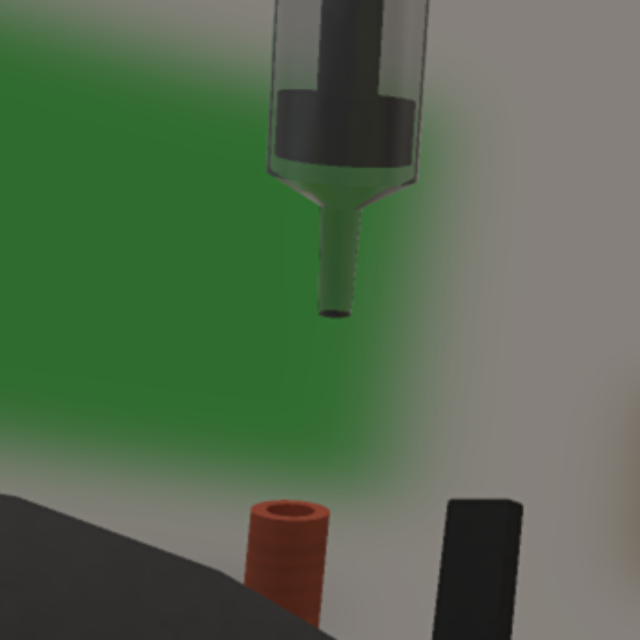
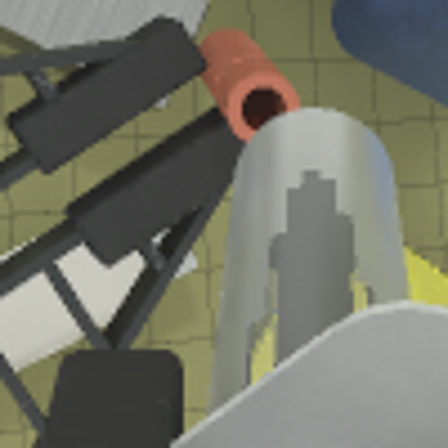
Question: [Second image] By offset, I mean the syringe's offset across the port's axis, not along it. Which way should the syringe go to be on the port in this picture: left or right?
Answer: left

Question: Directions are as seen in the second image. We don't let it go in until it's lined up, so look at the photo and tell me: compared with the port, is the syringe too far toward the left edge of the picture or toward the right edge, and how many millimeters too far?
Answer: Toward the right edge, 3 mm

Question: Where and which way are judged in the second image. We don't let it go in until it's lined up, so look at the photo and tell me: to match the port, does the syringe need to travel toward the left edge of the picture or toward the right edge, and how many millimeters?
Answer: Toward the left edge, 3 mm

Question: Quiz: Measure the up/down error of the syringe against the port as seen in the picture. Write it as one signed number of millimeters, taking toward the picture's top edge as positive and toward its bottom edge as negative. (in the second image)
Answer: -1 mm

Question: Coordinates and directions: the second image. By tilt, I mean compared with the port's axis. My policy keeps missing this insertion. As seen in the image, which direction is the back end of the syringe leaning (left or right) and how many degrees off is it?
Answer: Left, 8 degrees

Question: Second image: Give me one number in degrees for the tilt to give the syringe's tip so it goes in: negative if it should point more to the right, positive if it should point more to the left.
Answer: +8°

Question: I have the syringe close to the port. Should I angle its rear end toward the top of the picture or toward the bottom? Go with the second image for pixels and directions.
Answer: Top
